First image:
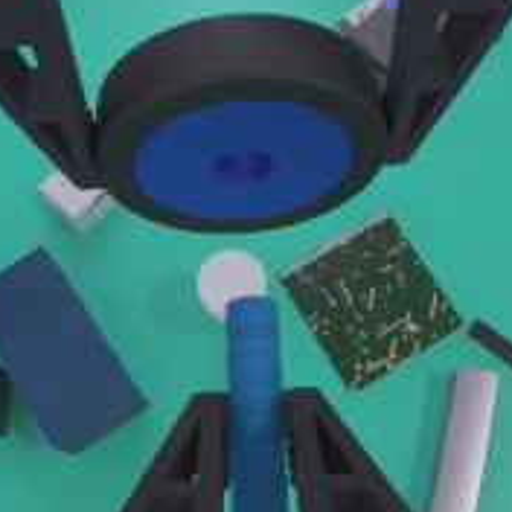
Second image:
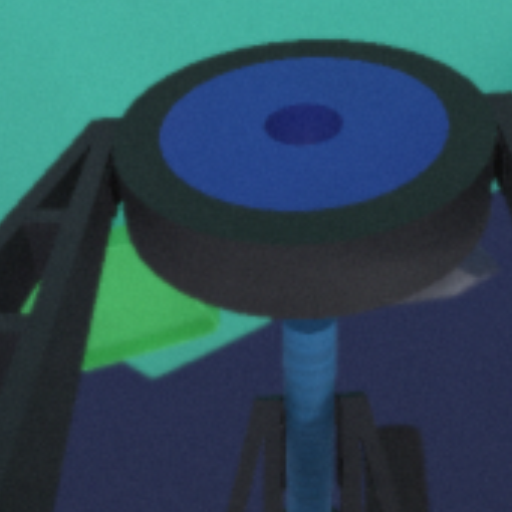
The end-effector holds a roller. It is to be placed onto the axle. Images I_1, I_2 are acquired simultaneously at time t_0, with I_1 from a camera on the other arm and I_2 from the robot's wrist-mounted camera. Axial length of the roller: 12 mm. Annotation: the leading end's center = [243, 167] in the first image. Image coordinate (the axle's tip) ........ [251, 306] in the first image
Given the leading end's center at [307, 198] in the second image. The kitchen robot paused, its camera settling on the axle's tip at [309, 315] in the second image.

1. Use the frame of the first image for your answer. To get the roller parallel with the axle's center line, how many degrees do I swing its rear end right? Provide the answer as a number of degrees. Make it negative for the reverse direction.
2
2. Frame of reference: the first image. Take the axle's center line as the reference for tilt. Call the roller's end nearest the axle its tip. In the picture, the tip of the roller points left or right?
right
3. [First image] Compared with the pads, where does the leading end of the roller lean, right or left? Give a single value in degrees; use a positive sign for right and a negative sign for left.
0
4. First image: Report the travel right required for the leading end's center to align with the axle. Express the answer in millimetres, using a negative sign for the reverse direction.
0.1
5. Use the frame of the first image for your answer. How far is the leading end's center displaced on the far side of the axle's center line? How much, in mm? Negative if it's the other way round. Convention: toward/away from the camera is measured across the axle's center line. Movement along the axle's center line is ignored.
-2.0
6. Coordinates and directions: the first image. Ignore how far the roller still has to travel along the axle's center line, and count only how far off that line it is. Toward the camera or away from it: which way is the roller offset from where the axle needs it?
Toward
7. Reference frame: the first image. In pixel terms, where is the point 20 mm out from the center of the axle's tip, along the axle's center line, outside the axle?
[246, 197]
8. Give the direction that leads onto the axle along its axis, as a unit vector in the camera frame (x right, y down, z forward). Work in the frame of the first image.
[0.00, 0.82, -0.58]
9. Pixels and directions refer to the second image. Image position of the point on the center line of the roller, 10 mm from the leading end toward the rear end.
[304, 138]
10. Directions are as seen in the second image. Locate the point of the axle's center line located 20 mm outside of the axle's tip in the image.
[308, 216]
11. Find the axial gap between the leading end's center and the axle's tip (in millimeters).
24.7 mm
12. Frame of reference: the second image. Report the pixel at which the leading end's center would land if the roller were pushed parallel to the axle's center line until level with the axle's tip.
[309, 324]
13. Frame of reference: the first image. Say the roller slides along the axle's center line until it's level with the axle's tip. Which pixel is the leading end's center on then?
[250, 301]
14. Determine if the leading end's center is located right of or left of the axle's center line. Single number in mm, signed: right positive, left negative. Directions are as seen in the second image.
0.0
